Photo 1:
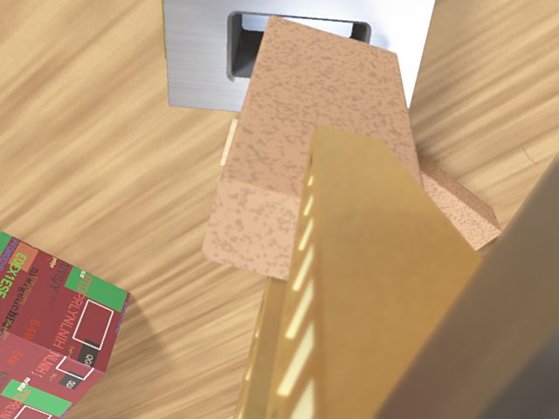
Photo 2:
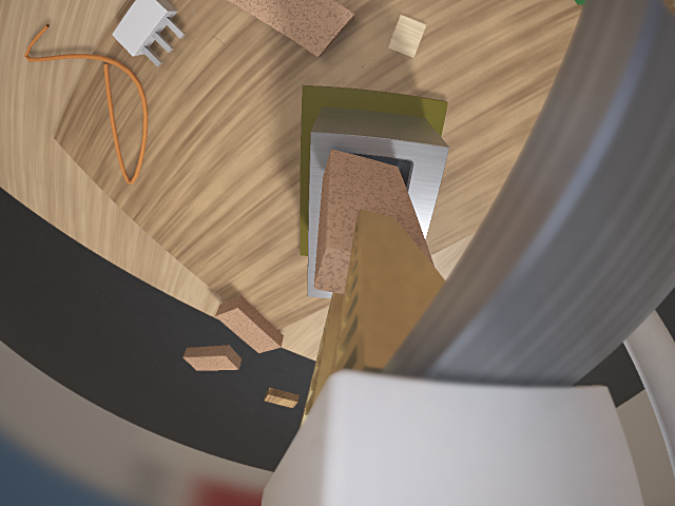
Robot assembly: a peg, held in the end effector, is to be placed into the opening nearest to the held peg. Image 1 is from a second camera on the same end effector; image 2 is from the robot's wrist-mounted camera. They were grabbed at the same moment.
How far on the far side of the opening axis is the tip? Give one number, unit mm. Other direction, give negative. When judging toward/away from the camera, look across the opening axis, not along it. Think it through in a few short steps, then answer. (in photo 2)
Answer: Photo 2: tip at [360, 173], opening at [375, 174]
Photo 1: tip at [324, 64], opening at [296, 53]
Let g be the gap along the axis, d the offset away from photo 2's camera, and s the offset to the right in photo 2
s ≈ -6.5 mm
In photo 2 it looks -1.3 mm out along the axis: 0.41 g + 0.91 d + 0.05 s = -1.3
In photo 1 it looks 2.4 mm out along the axis: 0.4 g - 0.91 d + 0.13 s = 2.4
Solving: g = 2.8 mm, d = -2.3 mm
Answer: -2.3

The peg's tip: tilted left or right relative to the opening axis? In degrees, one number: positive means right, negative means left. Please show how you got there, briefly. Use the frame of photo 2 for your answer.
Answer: Tip at [360, 173]
30 mm back along its center line: [365, 208]
If it were straight, that would be at [361, 206]
The difference has a component of 3.5 px right
At about 2.73 px/mm, that's 3.5 / 2.73 = 1.3 mm
Its tail end leans asin(1.3 / 30) = 2° that way, so its tip points left
Answer: -2

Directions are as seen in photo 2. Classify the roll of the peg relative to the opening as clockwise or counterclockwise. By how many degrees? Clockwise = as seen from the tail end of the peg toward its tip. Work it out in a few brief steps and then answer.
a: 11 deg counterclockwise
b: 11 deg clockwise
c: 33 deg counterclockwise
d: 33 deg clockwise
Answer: Across its tip, its midline runs from [326, 164] to [393, 181]
Matched to the opening, that would run from [325, 170] to [394, 176]
So it's rolled about 11° clockwise
Answer: b

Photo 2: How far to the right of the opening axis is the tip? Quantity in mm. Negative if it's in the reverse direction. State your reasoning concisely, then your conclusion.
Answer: Tip at [360, 173], opening at [375, 174]
Gap along the axis ≈ 2.9 mm
Pushed straight in, it lands at [360, 170]
Its miss has a component of 14.2 px left
Scale that way ≈ 2.19 px/mm
Offset = 14.2 / 2.19 = 6.5 mm
Answer: -6.5

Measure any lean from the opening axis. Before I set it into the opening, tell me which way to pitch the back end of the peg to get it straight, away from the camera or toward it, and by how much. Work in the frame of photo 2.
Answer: Toward the camera by 2°
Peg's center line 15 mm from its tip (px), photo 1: [322, 92]
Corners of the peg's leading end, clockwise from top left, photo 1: [269, 13], [399, 53], [374, 111], [253, 75]
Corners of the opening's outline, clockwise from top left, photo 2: [341, 154], [412, 161], [405, 193], [338, 186]
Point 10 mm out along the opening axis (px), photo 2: [376, 183]
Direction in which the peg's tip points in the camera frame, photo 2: [0.00, -0.65, 0.76]
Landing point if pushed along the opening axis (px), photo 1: [324, 59]

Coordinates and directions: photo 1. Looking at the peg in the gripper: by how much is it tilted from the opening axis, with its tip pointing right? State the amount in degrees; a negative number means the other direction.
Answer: 3

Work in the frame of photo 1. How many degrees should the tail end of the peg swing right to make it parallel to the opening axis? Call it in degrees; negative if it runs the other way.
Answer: 3
